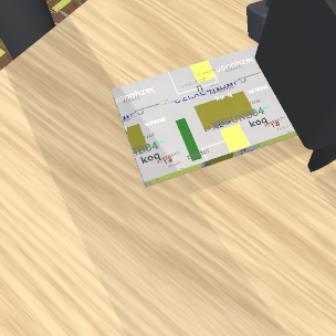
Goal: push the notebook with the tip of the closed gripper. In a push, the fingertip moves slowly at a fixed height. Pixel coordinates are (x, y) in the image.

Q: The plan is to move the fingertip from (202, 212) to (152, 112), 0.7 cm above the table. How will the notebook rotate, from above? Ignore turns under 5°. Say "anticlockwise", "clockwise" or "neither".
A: clockwise

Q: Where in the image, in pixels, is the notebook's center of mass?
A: (206, 111)

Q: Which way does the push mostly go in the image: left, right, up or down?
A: up
